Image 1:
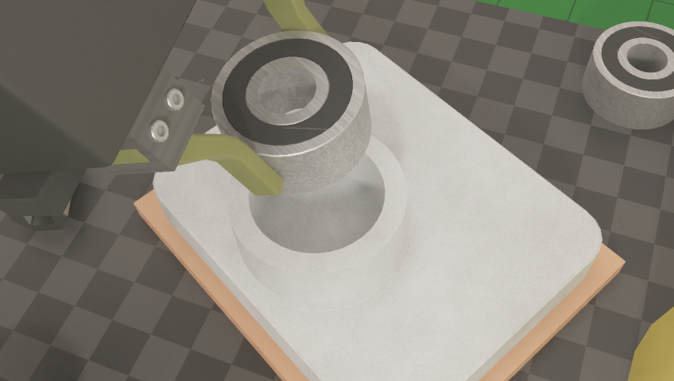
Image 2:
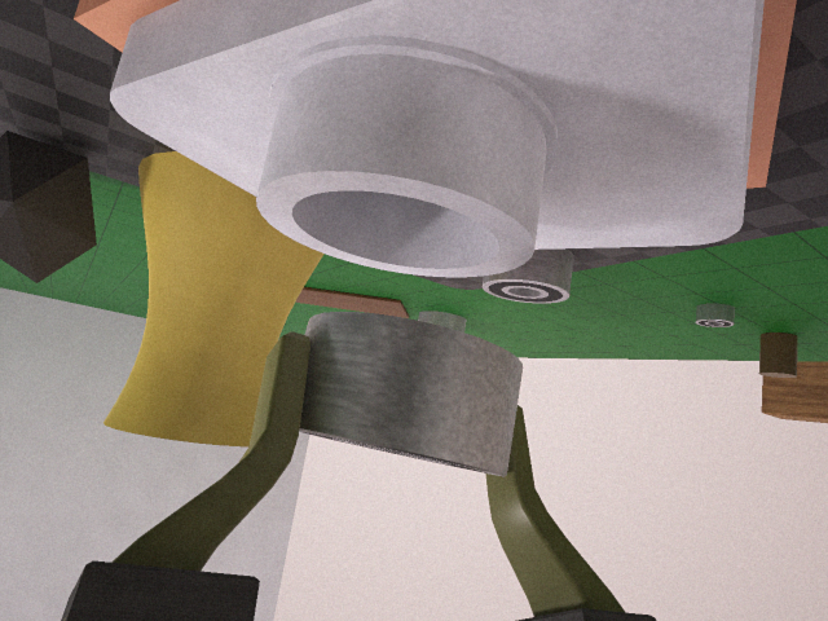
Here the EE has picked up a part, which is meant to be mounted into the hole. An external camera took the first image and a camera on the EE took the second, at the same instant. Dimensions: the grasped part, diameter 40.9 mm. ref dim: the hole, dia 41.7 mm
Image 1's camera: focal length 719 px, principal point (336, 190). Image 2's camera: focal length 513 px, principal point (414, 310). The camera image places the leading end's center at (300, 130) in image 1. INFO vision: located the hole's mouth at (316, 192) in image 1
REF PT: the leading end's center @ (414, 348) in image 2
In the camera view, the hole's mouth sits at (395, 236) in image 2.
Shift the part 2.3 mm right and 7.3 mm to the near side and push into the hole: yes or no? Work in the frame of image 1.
No. Tilt the part's back end 5.3° right and 3.1° to the far side, pivoting on its leading end. Then make that move, and slide it straight in.

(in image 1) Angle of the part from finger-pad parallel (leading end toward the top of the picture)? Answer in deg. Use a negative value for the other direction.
0.0
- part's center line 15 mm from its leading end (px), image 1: (290, 99)
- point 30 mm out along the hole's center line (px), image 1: (308, 132)
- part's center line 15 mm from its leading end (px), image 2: (397, 428)
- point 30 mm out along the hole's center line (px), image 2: (369, 384)
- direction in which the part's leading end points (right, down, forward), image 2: [0.21, -0.94, 0.28]
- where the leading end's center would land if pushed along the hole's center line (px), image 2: (432, 239)
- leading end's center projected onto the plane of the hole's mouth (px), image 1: (306, 174)
